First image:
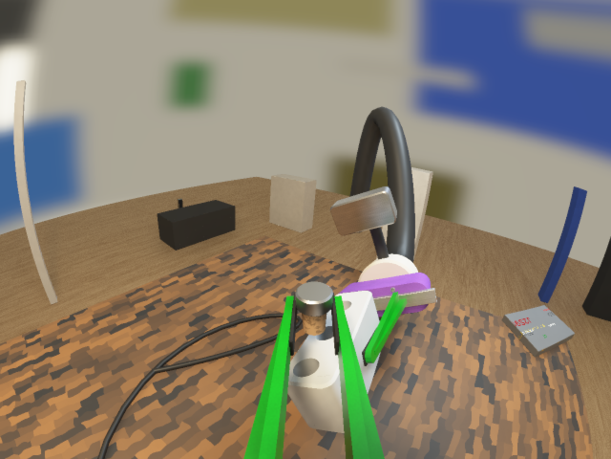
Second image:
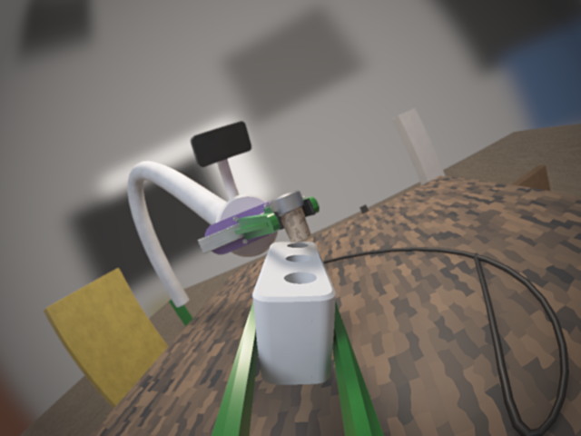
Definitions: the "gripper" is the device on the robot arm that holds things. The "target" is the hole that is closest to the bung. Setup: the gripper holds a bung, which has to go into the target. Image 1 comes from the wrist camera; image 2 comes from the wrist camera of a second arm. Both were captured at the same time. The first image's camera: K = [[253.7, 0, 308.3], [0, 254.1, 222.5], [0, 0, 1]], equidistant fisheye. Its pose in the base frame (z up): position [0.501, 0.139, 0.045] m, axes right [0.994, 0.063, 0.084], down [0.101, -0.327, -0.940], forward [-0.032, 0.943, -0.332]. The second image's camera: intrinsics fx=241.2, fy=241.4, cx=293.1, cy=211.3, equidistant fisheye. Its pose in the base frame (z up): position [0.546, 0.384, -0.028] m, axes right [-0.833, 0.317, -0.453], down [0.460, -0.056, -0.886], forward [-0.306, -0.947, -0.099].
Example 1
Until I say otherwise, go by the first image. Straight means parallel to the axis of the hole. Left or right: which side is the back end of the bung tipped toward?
Right
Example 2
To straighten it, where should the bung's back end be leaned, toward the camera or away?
It should be leaned away from the camera.
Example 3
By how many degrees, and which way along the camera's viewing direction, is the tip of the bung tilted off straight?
15° away from the camera
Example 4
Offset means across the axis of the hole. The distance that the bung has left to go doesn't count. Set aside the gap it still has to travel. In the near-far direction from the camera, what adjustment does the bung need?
Move it farther from the camera.
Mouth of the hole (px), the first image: [326, 333]
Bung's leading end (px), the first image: [314, 327]
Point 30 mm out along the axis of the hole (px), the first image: [310, 292]
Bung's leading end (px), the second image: [301, 238]
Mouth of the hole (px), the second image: [298, 258]
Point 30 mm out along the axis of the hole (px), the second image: [297, 205]
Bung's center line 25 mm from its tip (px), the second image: [284, 198]
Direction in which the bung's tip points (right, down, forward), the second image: [0.38, 0.92, 0.04]
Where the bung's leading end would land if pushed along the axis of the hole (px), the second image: [301, 254]
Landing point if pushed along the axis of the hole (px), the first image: [319, 340]
